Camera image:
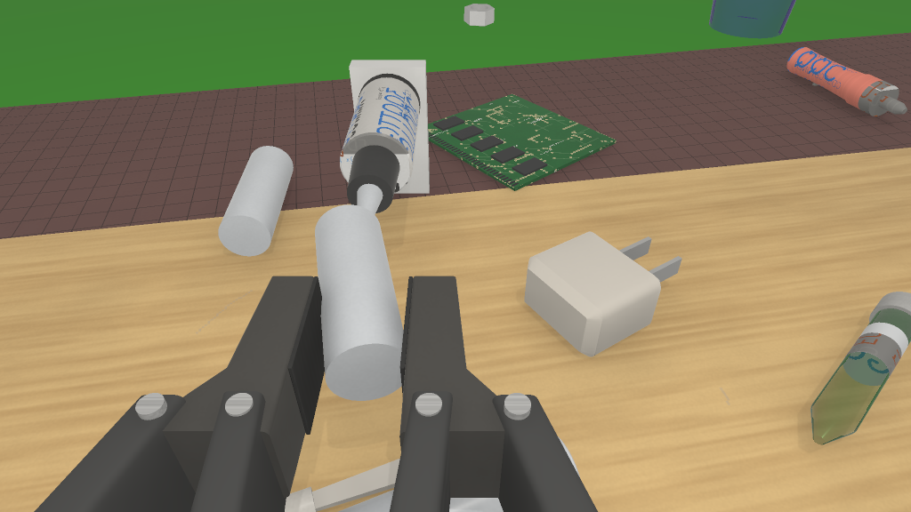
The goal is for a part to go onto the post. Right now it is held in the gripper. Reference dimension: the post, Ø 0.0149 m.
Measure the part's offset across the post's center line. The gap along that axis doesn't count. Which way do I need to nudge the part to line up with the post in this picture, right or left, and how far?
Right, 4 mm
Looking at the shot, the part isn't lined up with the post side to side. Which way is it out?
Left
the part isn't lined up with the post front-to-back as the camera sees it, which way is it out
back, away from the camera
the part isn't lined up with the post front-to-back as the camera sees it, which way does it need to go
forward, toward the camera
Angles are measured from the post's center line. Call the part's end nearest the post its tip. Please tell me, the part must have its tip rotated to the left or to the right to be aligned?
To the right.
